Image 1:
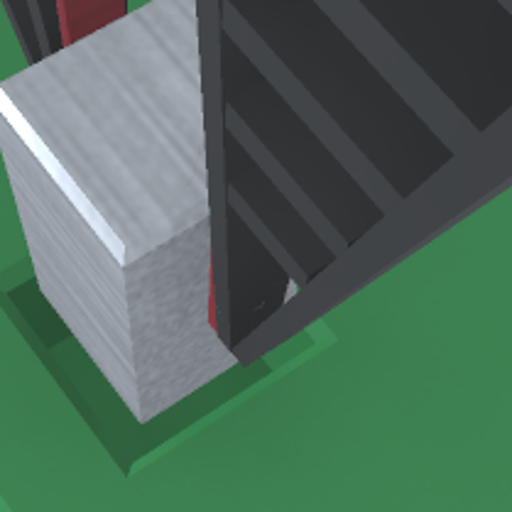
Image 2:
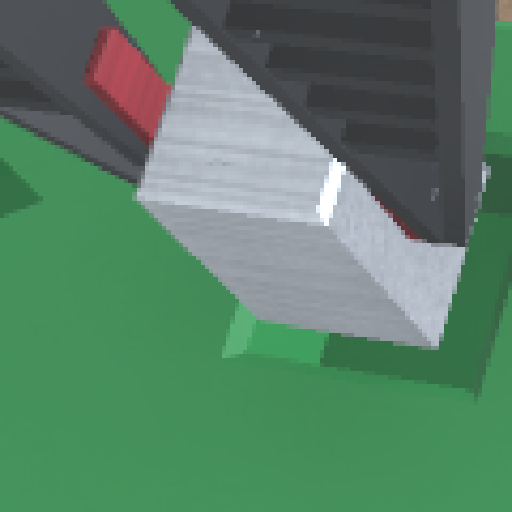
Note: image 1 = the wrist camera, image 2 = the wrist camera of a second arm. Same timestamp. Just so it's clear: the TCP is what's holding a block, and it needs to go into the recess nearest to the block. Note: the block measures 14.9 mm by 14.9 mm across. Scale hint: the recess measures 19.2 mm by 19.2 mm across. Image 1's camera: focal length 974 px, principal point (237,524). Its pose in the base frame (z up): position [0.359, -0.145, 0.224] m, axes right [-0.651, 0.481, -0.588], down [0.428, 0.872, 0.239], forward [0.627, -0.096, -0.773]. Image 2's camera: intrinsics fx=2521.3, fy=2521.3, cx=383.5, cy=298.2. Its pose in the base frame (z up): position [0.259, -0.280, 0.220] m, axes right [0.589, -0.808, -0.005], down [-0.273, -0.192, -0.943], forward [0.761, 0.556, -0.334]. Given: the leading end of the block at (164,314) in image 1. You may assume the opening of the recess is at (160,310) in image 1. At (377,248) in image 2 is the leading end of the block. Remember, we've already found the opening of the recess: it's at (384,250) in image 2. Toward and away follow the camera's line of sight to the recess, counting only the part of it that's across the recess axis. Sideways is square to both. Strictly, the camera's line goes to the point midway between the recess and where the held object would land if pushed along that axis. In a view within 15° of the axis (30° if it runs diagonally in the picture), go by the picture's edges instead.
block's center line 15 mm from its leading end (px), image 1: (159,207)
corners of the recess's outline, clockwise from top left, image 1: (3,285), (187,177), (318,336), (131,458)
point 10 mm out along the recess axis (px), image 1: (157,244)
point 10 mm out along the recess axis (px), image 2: (339,197)
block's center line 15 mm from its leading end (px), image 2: (307,167)
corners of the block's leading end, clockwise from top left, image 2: (324,159), (481,180), (434,342), (275,317)
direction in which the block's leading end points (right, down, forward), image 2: [0.33, 0.37, 0.87]
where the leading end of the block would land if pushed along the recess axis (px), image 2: (378,249)
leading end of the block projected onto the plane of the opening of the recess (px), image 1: (164,315)
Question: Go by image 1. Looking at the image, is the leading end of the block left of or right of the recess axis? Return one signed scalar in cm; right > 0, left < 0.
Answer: 0.03
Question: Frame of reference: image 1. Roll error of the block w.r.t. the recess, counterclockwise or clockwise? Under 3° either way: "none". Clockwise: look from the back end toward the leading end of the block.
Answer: none
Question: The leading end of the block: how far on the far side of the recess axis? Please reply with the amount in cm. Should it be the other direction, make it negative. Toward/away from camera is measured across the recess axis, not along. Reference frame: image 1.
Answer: -0.04
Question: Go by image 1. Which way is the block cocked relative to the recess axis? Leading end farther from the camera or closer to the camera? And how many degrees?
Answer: 0°
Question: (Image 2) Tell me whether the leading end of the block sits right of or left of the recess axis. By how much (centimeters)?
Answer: 0.03 cm left
